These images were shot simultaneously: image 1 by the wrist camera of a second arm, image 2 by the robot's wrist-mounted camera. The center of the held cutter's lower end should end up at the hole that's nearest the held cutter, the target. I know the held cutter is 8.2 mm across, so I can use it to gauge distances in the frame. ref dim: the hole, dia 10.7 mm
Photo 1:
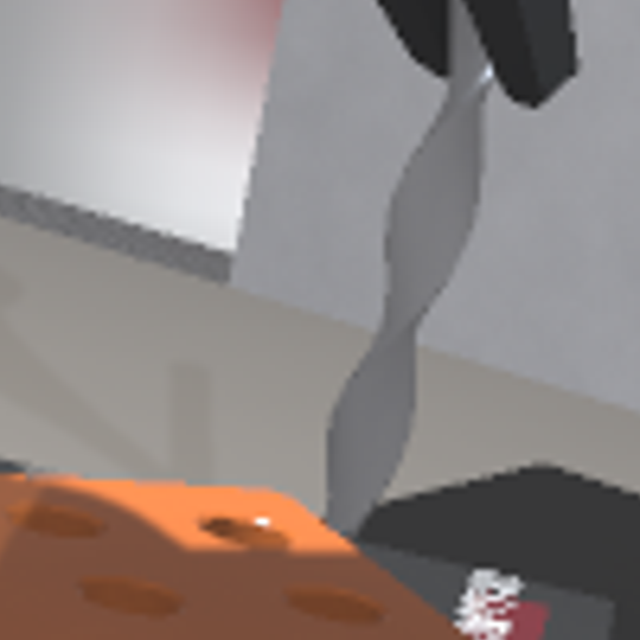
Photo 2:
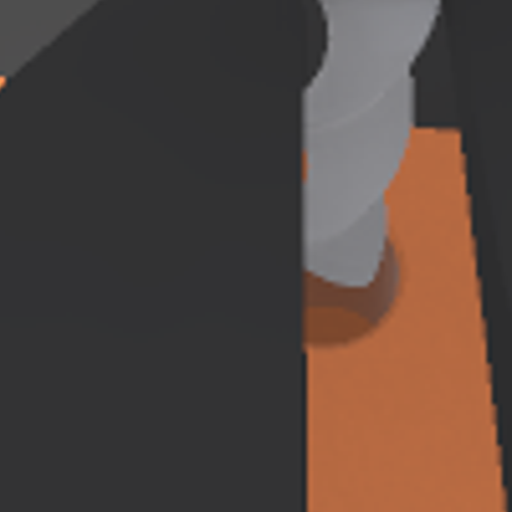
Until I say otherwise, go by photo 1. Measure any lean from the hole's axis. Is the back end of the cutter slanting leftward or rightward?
It slants rightward.
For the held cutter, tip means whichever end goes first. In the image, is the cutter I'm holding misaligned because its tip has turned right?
No
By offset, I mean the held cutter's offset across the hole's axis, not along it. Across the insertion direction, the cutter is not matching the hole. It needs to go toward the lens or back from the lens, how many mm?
Back from the lens, 1 mm.
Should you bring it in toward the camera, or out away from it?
Out away from it
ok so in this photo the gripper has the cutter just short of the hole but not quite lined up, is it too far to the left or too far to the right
too far to the left
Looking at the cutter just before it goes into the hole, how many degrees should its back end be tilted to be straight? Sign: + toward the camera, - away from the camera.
-2.6°
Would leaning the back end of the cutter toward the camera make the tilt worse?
Yes
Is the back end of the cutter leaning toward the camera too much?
Yes
